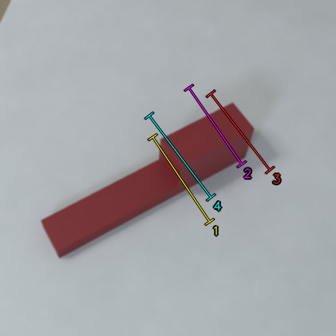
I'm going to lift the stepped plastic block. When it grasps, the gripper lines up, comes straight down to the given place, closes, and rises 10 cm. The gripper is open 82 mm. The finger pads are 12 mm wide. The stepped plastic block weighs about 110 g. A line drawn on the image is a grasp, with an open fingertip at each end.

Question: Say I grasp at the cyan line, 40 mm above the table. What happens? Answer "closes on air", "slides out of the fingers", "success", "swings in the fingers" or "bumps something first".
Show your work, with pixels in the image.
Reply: Open fingertips: [149, 115] and [210, 197]
Way in: clear.
The fingers overlap it by 6 mm from their tips.
Width at the pads: 28 mm
Once gripped, the pads press on it head-on.
Weight: about 110 g
Center of mass: [173, 167], 2 mm horizontally from the middle of where it's gripped
The pads can hold that.
Answer: success
